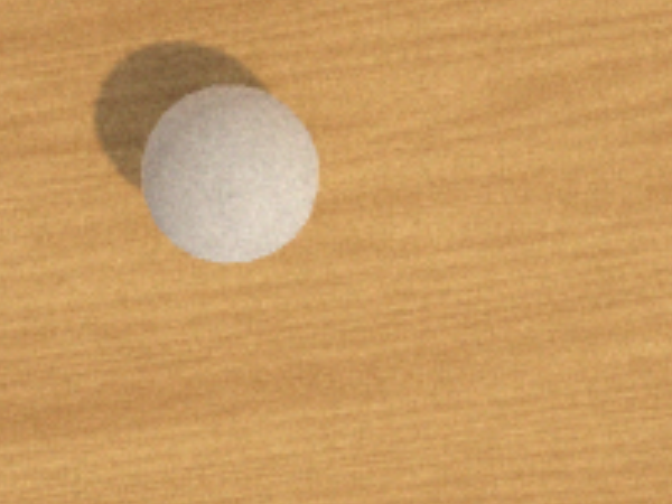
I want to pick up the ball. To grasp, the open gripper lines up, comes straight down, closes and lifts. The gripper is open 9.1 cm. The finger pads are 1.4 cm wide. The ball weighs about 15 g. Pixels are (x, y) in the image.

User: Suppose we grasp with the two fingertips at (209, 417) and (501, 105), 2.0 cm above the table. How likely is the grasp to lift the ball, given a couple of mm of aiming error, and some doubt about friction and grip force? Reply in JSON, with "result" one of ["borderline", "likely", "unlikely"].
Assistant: {"result": "unlikely"}
